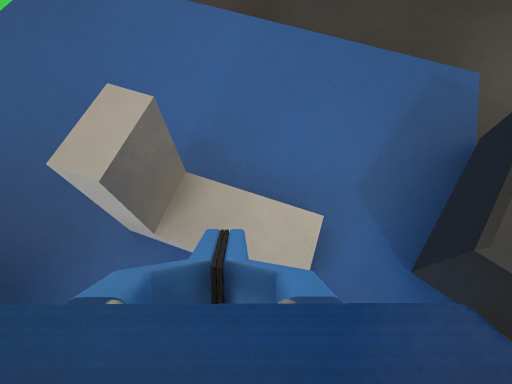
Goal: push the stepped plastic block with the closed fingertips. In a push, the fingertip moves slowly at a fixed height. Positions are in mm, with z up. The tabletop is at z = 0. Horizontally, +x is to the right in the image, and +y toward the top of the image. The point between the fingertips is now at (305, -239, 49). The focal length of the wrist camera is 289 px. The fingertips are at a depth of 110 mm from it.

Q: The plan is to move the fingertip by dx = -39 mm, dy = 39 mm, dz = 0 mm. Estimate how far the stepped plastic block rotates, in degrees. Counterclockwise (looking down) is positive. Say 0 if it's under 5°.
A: -17

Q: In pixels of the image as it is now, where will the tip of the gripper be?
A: (139, 167)

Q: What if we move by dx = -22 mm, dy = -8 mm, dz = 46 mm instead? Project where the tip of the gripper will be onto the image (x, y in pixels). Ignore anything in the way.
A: (109, 245)

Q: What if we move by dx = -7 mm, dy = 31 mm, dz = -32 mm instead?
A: (220, 211)
